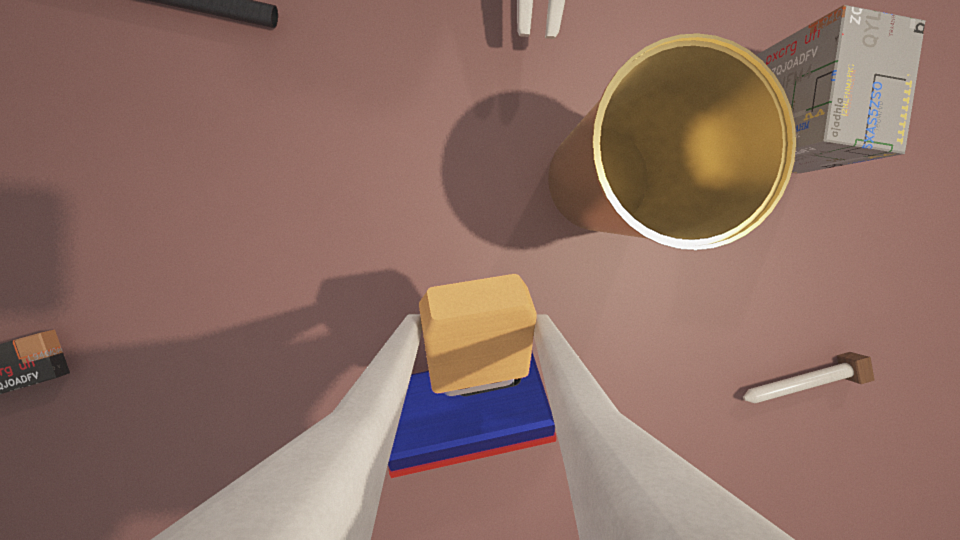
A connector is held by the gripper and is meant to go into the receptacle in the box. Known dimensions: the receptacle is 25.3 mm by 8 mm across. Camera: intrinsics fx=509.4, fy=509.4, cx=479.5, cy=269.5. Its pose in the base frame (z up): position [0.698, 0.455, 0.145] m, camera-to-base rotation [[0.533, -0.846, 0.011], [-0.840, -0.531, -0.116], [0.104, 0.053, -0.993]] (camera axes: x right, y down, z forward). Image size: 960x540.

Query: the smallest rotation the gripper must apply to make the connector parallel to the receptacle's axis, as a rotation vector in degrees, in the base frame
[-2, 0, 2]
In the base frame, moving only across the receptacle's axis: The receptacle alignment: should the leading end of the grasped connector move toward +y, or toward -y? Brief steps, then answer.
Move to the right ≈ 3.9 mm, along [0.61, -0.79, 0.08]
Move further from the camera ≈ 11.9 mm, along [0.59, 0.39, -0.71]
y: 3.9 × -0.79 + 11.9 × 0.39 = 1.6 mm
Answer: +y
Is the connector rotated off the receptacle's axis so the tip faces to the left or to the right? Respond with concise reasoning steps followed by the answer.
Tip at [477, 381]
30 mm back along its center line: [477, 331]
If it were straight, that would be at [472, 331]
The difference has a component of 5.3 px to the right
At about 3.35 px/mm, that's 5.3 / 3.35 = 1.6 mm
Its back end leans asin(1.6 / 30) = 3° that way, so its tip points to the left
Answer: Left
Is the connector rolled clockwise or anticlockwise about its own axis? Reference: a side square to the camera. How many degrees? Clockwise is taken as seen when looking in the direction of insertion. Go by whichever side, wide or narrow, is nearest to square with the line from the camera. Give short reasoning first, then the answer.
Across its tip, its midline runs from [441, 387] to [513, 374]
Square to the camera, that would run from [441, 381] to [514, 380]
So it's rolled about 11° anticlockwise
Answer: 11° anticlockwise
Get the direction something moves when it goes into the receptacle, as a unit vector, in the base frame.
[-0.52, -0.48, -0.70]
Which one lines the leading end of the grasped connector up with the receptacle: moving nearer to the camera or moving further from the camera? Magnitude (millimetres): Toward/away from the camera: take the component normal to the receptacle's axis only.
11.9 mm further
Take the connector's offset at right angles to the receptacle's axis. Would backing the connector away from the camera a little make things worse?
No
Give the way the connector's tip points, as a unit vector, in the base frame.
[-0.54, -0.43, -0.72]
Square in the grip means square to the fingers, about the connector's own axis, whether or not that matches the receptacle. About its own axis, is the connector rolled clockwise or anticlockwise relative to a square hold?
Anticlockwise
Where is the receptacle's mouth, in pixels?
[488, 381]
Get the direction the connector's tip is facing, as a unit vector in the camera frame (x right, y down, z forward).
[0.00, 0.65, 0.76]
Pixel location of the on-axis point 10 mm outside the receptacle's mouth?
[487, 368]
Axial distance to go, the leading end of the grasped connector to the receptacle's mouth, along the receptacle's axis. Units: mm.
22.4 mm
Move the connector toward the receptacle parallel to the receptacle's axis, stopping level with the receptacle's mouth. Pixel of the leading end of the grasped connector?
[481, 410]
